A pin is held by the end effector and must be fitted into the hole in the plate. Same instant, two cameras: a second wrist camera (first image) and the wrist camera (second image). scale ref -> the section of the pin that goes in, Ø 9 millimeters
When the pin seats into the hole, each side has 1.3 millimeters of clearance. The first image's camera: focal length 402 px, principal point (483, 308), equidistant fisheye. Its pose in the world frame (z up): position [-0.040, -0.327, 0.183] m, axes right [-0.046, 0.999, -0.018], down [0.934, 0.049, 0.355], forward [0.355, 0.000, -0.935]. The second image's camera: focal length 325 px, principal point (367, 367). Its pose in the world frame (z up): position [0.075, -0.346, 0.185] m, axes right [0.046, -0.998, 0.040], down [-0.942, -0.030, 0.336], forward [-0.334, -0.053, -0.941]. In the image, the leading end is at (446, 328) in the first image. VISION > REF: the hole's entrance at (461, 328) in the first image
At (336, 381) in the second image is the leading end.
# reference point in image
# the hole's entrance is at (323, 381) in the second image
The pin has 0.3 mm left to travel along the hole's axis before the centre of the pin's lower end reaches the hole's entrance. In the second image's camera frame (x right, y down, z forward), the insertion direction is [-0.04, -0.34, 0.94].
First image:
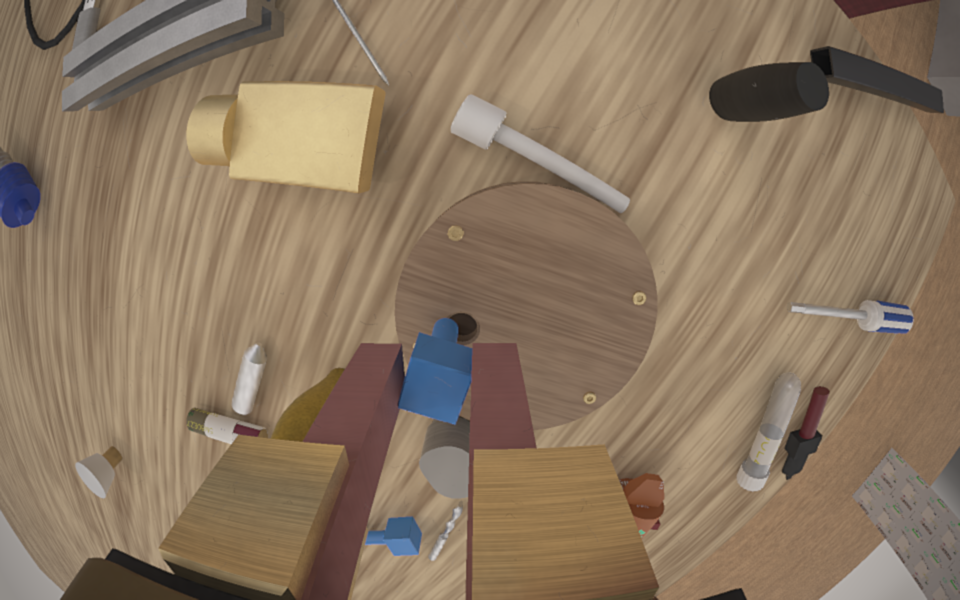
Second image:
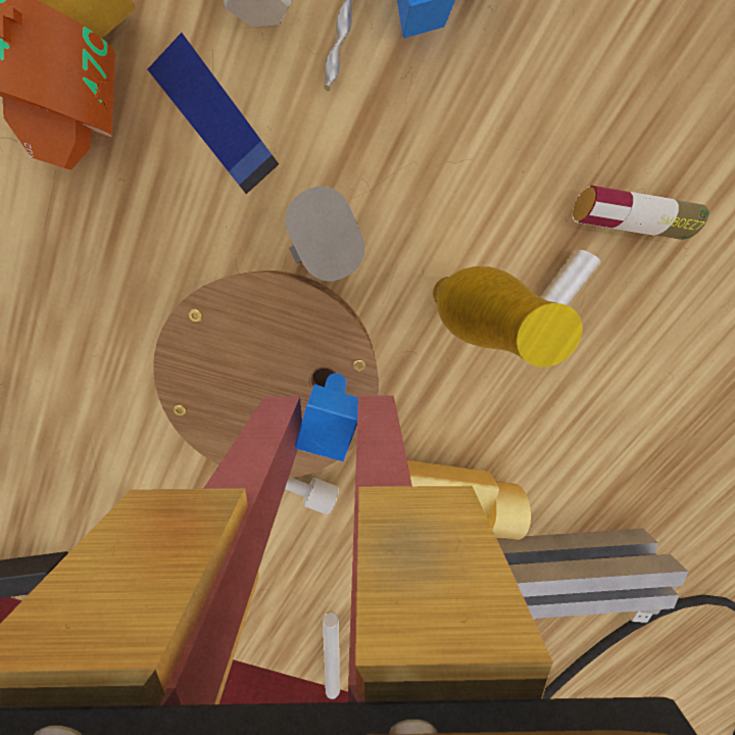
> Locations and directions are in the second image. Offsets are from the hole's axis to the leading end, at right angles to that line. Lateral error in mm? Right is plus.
5.6 mm

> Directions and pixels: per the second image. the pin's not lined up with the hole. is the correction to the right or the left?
to the left

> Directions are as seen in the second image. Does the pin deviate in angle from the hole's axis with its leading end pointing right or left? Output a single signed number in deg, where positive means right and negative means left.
1

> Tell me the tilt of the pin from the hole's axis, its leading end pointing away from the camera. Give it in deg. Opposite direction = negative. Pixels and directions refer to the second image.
-1
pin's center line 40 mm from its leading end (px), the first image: (435, 385)
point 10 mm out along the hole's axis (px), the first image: (459, 340)
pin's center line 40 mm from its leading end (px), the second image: (327, 428)
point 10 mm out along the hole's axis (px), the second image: (321, 390)
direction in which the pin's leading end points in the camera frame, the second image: [-0.01, -0.35, 0.94]
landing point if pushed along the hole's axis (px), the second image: (336, 381)
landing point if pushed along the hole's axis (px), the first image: (446, 328)
